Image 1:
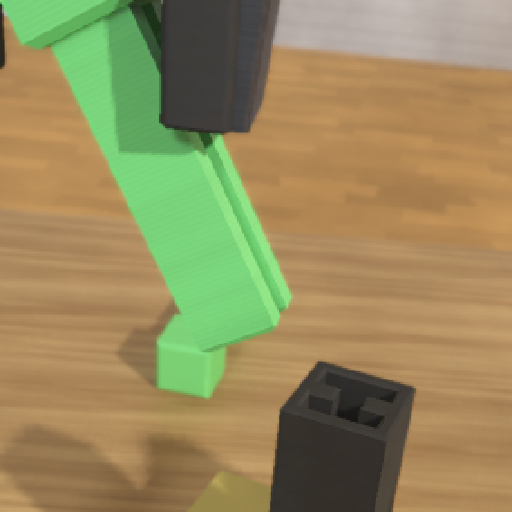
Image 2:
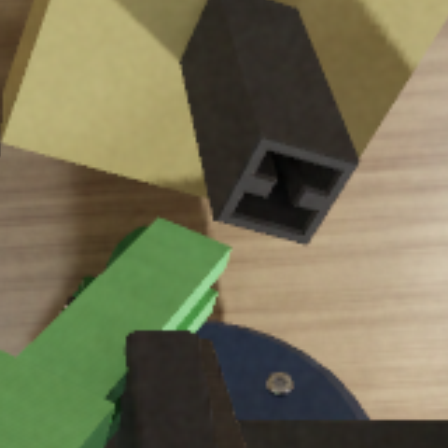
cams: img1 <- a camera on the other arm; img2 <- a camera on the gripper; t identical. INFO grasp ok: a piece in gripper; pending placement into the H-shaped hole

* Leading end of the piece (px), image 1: (249, 328)
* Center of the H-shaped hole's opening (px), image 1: (350, 396)
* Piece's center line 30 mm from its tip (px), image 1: (135, 83)
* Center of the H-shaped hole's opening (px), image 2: (285, 193)
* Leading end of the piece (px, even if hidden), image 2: (187, 262)
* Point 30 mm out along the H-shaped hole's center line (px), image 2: (335, 355)
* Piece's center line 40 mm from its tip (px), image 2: (29, 439)
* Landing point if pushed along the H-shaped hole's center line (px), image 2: (179, 215)
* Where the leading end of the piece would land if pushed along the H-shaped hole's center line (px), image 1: (243, 398)
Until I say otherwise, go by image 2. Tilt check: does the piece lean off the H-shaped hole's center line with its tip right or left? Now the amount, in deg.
Right, 24.6 deg
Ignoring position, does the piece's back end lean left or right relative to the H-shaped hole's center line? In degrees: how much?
Left, 24.6 deg
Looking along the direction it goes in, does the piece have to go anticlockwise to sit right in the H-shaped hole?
No
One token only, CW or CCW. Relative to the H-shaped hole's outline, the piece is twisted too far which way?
CCW
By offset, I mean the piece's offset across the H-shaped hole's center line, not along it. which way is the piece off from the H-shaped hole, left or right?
left
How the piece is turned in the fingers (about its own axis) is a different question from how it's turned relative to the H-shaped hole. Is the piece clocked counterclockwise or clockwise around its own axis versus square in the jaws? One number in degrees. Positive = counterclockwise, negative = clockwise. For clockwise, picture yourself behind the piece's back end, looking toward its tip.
-8.6
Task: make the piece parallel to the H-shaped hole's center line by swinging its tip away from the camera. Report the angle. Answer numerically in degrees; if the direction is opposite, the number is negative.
-19.0
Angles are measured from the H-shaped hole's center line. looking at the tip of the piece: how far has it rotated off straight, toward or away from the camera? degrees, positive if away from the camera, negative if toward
+19.0°
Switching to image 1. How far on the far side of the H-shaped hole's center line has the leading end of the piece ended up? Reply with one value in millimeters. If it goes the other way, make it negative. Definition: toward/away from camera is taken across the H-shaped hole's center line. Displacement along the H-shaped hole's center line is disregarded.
-3
